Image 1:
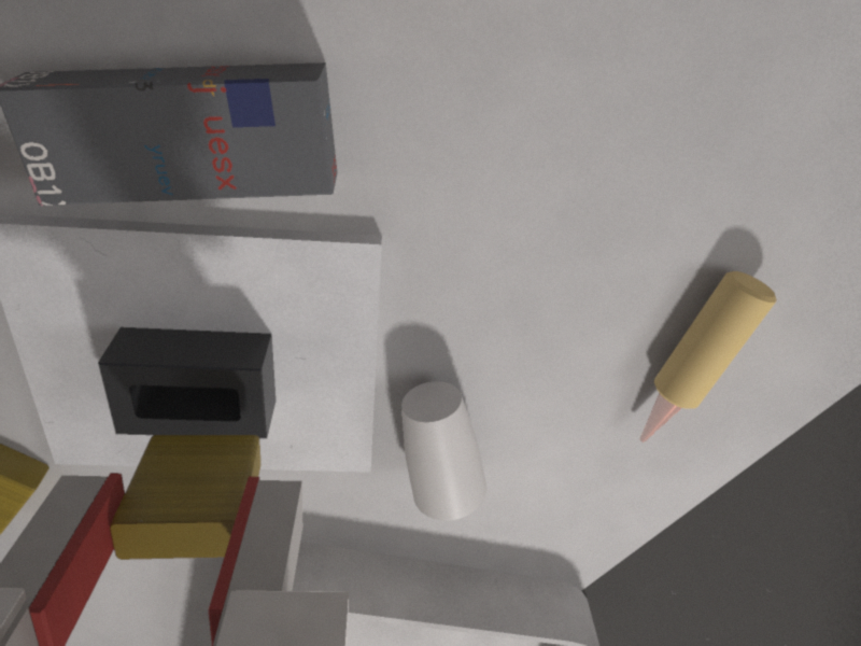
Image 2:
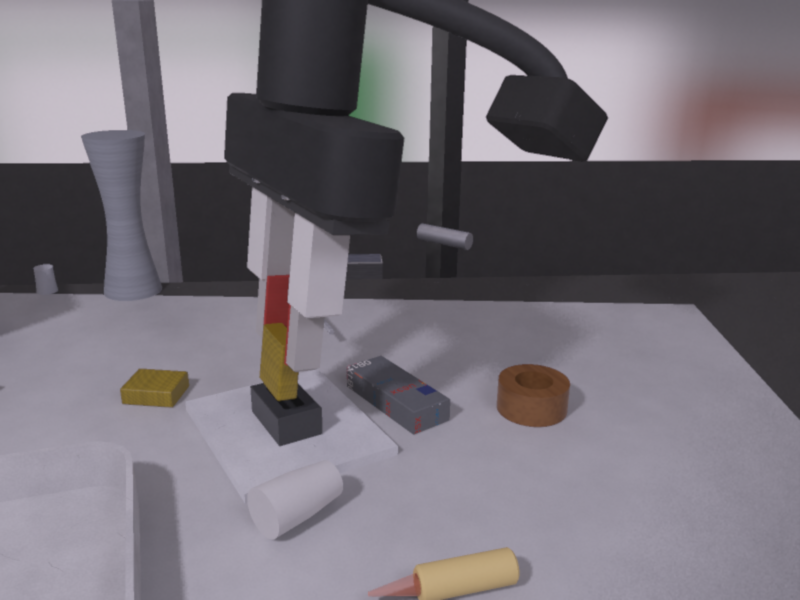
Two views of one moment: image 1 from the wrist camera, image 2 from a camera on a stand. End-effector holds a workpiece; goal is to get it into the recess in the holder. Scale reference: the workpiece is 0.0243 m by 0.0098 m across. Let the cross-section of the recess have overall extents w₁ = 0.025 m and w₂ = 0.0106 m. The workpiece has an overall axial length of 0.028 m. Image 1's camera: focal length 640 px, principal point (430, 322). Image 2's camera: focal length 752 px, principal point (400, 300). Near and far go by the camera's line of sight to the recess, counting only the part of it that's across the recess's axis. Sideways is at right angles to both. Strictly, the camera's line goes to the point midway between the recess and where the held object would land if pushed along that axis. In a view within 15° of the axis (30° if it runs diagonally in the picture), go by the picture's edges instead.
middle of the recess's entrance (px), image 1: (186, 403)
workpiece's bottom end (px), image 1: (207, 451)
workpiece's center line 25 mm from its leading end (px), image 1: (181, 531)
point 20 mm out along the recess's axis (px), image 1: (160, 465)
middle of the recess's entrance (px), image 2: (285, 396)
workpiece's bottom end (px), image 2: (277, 387)
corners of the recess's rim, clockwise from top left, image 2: (265, 387), (285, 382), (305, 404), (284, 410)
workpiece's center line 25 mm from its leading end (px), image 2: (281, 339)
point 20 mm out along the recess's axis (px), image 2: (283, 358)
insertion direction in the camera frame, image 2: [-0.01, 0.93, 0.38]
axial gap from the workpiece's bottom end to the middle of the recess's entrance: 9.5 mm
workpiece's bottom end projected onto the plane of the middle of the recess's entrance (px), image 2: (278, 405)
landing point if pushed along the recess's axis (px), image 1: (216, 423)
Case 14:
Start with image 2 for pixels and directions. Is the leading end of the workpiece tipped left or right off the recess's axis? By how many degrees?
left, 7.2 degrees
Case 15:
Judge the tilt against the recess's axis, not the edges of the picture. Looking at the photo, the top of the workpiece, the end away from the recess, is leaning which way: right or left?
right
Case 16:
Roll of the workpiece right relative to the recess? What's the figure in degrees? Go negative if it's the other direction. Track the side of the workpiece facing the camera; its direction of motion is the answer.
0.0
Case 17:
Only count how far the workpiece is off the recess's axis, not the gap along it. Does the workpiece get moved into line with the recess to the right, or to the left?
right
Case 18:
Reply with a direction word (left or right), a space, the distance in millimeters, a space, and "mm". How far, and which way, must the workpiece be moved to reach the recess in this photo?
right 3.3 mm
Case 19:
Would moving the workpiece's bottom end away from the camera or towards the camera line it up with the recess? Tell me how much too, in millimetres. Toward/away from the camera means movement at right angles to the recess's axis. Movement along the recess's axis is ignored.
away, 8.2 mm
